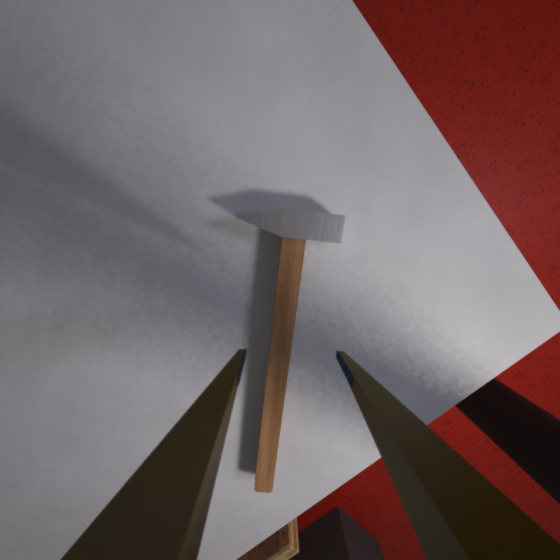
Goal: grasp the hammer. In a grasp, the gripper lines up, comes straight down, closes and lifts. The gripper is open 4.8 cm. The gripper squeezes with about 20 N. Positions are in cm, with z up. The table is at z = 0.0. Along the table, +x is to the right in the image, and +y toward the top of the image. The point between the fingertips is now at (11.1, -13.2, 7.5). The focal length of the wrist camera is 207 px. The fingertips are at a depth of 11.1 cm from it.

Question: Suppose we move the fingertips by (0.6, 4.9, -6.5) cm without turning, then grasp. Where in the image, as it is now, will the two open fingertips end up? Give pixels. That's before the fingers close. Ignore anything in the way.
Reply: (263, 251) and (323, 253)

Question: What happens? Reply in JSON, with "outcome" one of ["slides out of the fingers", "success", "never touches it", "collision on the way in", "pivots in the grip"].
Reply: {"outcome": "success"}
